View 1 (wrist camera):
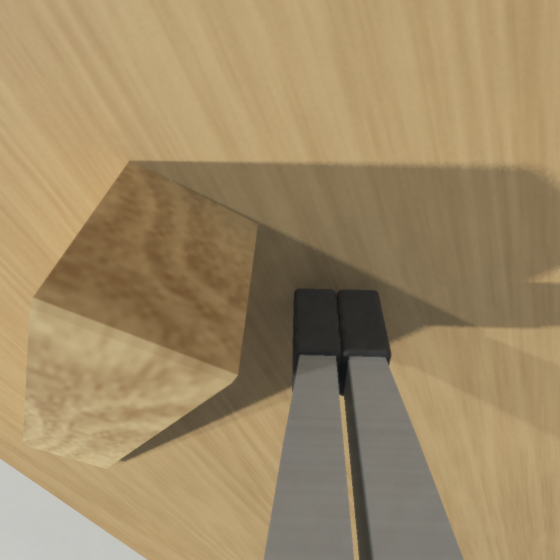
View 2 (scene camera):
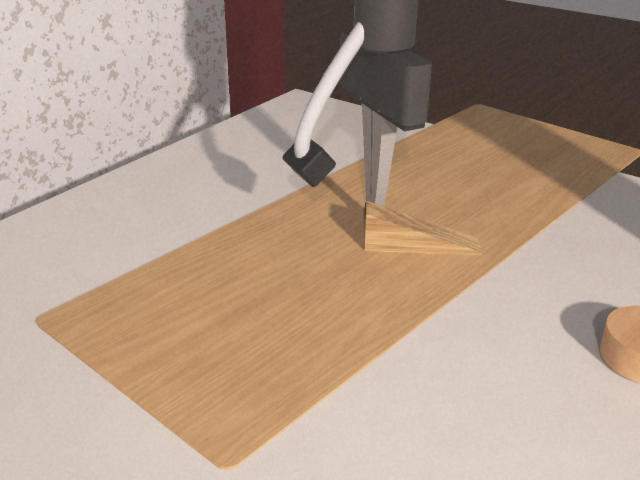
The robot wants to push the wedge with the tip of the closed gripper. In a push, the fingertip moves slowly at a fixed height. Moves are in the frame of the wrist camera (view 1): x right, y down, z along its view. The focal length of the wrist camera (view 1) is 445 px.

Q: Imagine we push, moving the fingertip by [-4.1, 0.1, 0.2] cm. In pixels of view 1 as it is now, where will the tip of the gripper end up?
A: [152, 314]

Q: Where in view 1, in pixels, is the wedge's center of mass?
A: [117, 359]

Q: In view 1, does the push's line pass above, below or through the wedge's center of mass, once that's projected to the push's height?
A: Above it

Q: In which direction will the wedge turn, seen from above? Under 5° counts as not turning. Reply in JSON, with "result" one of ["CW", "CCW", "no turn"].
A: {"result": "CCW"}

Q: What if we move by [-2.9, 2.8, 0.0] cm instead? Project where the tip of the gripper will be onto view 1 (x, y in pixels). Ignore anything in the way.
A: [204, 435]

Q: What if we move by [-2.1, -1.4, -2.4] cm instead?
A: [230, 240]

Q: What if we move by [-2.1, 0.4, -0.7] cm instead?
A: [235, 334]
